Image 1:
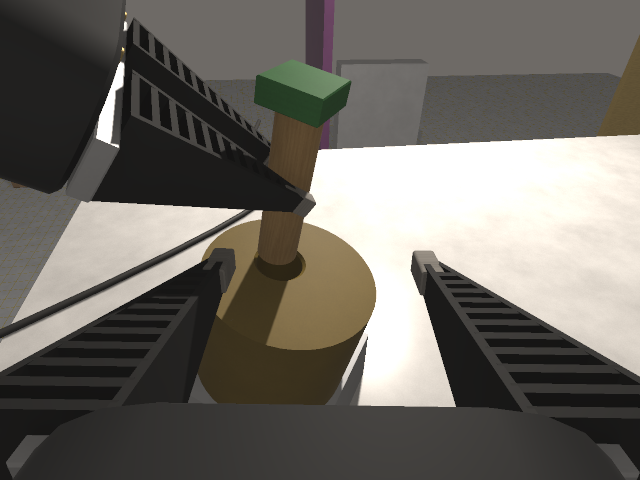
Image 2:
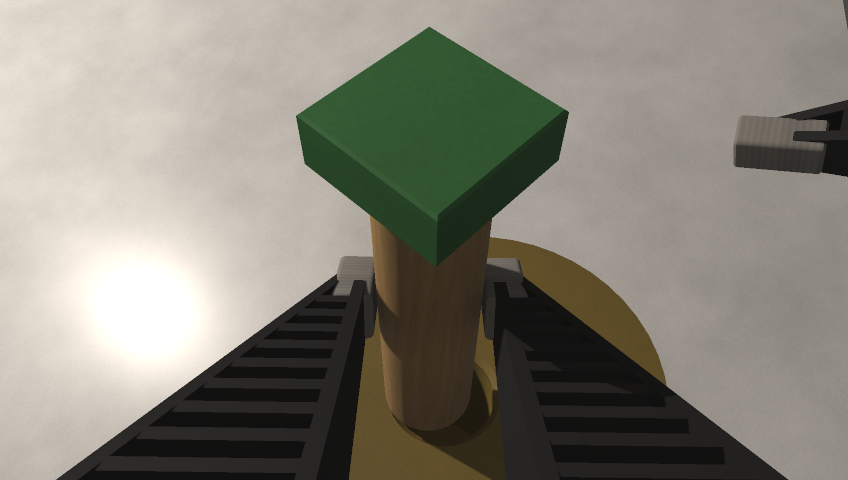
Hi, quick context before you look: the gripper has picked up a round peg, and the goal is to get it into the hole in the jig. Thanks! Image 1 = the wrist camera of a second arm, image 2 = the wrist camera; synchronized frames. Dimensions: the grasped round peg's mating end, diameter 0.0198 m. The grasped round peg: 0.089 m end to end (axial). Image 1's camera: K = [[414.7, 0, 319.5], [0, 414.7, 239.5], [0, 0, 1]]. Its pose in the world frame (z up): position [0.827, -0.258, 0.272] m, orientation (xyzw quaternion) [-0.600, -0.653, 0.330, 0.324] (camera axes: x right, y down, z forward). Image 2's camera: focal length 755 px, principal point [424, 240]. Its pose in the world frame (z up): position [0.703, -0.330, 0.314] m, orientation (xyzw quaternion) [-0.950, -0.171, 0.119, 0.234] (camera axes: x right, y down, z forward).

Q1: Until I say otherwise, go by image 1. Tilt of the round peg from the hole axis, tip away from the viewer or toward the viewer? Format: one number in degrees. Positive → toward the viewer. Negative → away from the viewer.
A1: -1

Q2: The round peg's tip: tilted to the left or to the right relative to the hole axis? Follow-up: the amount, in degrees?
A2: 2° right

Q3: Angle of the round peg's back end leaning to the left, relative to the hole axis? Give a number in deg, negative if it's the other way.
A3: 2

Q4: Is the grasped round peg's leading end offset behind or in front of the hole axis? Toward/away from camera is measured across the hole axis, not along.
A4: behind

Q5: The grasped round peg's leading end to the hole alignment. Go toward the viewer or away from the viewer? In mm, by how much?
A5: 3 mm toward

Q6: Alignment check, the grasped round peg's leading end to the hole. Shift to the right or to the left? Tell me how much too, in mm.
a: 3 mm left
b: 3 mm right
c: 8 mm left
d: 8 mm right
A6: b

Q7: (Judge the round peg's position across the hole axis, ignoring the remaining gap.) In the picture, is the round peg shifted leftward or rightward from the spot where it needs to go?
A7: It's shifted leftward.

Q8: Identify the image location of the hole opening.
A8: [280, 261]

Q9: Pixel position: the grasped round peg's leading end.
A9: [277, 251]

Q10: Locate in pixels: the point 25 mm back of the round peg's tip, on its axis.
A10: [283, 212]

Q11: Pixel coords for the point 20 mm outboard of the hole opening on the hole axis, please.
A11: [286, 231]

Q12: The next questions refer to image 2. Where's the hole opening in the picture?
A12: [444, 392]

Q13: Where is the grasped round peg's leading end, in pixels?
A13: [427, 389]

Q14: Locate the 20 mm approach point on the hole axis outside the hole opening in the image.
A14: [446, 349]

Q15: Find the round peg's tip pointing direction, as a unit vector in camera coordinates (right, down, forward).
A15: [0.00, 0.59, 0.81]

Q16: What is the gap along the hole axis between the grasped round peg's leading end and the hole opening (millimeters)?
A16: 4

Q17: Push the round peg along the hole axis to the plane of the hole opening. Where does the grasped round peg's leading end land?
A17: [427, 397]

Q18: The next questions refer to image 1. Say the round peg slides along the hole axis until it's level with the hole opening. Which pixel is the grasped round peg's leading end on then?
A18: [275, 256]

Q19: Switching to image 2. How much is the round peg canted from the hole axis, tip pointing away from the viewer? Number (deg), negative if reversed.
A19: 2

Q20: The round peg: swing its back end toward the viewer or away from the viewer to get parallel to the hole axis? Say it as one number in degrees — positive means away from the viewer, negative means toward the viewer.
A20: 2

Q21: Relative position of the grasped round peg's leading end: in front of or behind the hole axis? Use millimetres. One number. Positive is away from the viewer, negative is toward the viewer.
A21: -1

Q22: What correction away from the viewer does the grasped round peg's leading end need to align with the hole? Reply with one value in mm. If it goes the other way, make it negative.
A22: 1
